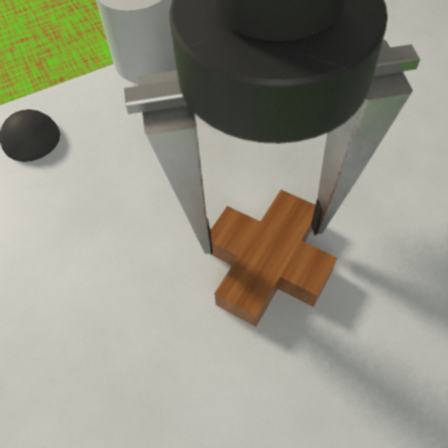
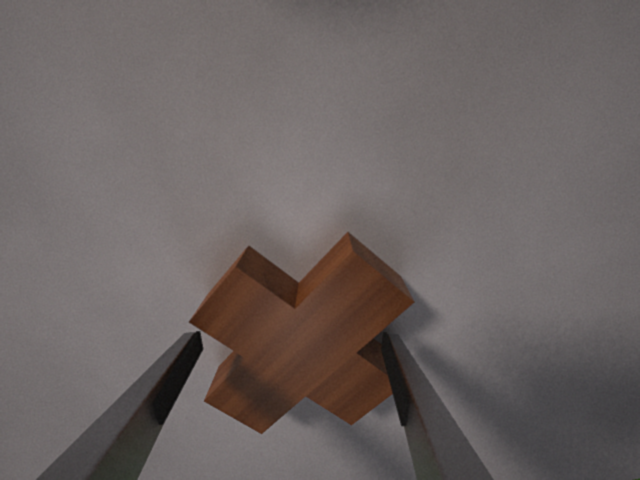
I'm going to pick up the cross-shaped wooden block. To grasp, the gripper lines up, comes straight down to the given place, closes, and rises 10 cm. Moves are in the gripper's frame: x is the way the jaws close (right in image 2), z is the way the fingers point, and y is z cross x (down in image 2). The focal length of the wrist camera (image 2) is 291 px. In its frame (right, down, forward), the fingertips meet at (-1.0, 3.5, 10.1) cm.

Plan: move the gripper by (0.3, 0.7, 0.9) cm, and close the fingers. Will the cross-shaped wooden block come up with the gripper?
Yes.
